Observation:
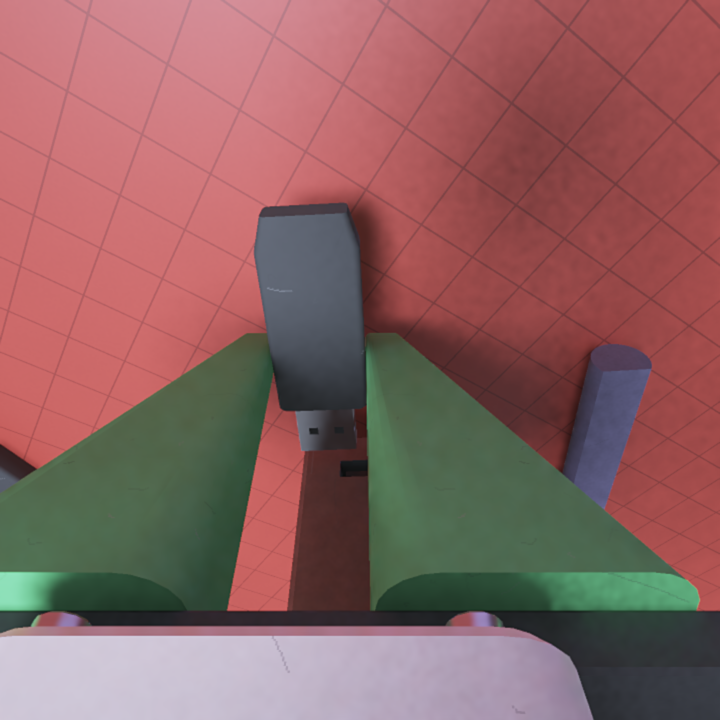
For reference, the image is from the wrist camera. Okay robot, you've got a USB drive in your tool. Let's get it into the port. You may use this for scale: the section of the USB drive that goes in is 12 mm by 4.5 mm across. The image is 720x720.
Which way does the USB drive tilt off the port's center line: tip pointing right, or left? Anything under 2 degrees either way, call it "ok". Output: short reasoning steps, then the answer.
Tip at [329, 443]
50 mm back along its center line: [304, 218]
If it were straight, that would be at [300, 226]
The difference has a component of 3.8 px right
At about 6.16 px/mm, that's 3.8 / 6.16 = 0.6 mm
Its rear end leans asin(0.6 / 50) = 1° that way, so its tip points left
Final answer: ok
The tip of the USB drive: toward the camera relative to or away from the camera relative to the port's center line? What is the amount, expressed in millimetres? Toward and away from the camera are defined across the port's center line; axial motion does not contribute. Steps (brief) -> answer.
Tip at [329, 443], port at [367, 467]
Gap along the axis ≈ 6.4 mm
Pushed straight in, it lands at [331, 463]
Its miss has a component of 8.1 px away from the camera
Scale that way ≈ 3.43 px/mm
Offset = 8.1 / 3.43 = 2.4 mm
Final answer: Away, 2.4 mm
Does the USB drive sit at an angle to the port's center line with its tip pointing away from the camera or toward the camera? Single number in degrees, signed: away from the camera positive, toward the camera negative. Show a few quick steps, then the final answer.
Tip at [329, 443]
50 mm back along its center line: [304, 218]
If it were straight, that would be at [300, 226]
The difference has a component of 8.1 px away from the camera
At about 2.41 px/mm, that's 8.1 / 2.41 = 3.4 mm
Its rear end leans asin(3.4 / 50) = 4° that way, so its tip points toward the camera
Final answer: -4
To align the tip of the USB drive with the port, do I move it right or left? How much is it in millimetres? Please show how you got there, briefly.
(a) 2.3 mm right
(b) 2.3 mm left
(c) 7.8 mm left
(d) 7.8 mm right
Tip at [329, 443], port at [367, 467]
Gap along the axis ≈ 6.4 mm
Pushed straight in, it lands at [331, 463]
Its miss has a component of 34.9 px left
Scale that way ≈ 4.47 px/mm
Offset = 34.9 / 4.47 = 7.8 mm
Final answer: d
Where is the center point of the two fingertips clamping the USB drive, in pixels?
[322, 340]
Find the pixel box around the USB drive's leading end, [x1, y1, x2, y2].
[300, 435, 356, 451]
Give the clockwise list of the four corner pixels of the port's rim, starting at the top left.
[340, 460], [394, 458], [395, 475], [339, 477]
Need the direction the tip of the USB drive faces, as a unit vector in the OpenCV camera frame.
[0.05, 0.84, 0.55]
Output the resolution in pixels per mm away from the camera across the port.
3.5
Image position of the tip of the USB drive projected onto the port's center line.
[365, 447]
